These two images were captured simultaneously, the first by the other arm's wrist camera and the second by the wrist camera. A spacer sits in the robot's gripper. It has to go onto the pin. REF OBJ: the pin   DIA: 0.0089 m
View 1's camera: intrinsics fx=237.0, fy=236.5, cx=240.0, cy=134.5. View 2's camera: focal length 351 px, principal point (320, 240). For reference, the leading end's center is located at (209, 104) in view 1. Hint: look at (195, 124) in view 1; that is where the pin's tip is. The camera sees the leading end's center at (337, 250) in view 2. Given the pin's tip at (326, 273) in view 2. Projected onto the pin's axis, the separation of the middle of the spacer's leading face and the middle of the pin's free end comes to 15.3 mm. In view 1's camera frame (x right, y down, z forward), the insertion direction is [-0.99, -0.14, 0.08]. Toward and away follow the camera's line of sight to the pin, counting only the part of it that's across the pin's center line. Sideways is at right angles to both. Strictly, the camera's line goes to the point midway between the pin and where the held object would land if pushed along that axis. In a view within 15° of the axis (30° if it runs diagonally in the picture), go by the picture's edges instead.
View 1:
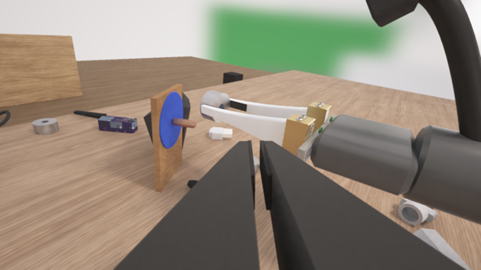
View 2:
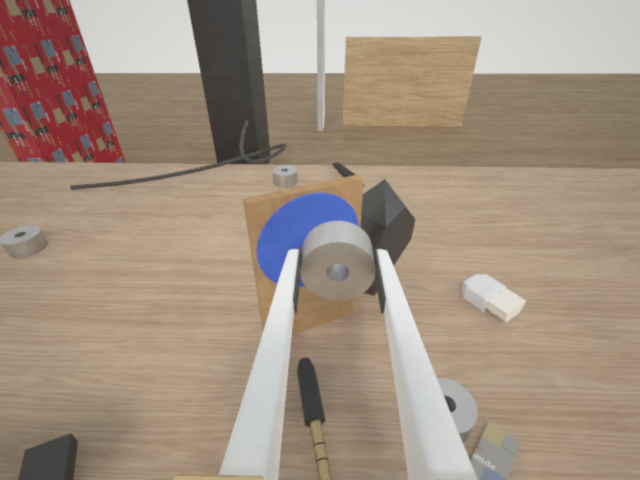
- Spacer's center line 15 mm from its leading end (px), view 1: (220, 107)
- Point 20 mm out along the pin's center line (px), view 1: (212, 127)
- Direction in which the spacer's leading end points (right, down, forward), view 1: [-0.84, -0.28, 0.47]
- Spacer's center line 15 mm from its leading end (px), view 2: (337, 270)
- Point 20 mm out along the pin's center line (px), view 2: (343, 297)
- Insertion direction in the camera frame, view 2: [-0.41, -0.53, 0.75]
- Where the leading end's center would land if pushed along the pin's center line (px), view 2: (323, 232)
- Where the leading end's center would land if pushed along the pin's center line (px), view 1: (195, 102)

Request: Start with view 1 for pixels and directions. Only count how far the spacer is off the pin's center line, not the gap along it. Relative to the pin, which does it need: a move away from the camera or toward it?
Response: away

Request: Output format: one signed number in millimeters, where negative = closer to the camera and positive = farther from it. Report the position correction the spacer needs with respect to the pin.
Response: 11

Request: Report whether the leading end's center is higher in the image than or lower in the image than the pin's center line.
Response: Higher

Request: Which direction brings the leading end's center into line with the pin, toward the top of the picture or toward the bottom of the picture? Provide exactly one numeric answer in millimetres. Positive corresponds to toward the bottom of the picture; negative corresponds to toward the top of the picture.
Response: 24

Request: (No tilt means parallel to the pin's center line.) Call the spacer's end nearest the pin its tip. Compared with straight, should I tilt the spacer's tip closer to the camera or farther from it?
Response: Closer to the camera.

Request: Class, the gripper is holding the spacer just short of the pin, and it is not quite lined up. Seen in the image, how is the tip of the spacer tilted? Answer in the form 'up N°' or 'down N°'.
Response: up 8°

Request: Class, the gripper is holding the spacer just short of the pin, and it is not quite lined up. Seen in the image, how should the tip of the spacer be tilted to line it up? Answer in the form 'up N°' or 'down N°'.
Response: down 8°
